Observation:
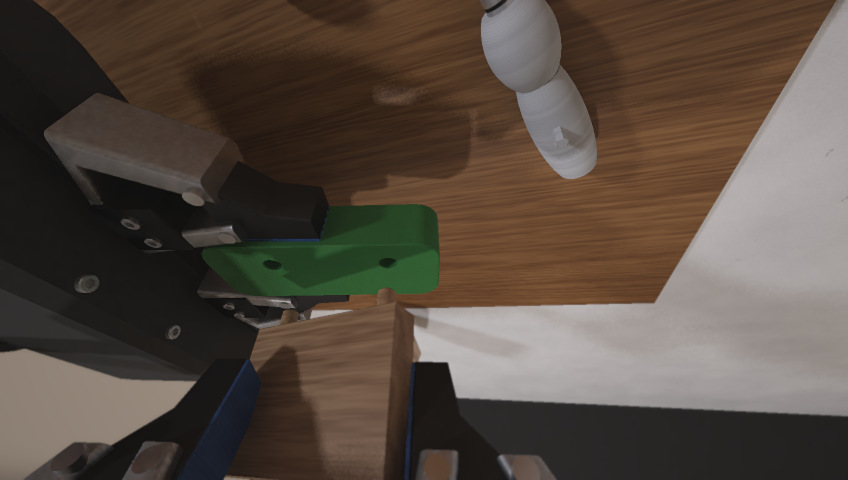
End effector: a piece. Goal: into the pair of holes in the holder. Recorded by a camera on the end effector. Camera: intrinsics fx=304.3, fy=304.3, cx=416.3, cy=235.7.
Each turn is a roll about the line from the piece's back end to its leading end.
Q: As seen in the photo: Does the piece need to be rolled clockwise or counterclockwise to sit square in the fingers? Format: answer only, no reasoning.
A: clockwise
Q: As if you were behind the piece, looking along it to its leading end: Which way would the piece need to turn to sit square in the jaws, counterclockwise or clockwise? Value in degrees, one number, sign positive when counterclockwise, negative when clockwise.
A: -26
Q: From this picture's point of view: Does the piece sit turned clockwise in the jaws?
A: no
